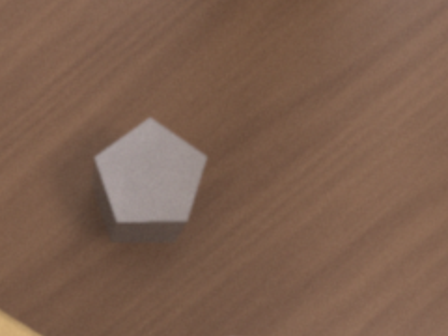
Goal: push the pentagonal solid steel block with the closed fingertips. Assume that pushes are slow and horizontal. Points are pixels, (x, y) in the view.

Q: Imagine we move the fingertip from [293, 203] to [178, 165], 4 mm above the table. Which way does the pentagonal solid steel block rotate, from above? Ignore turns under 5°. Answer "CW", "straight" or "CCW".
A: CCW
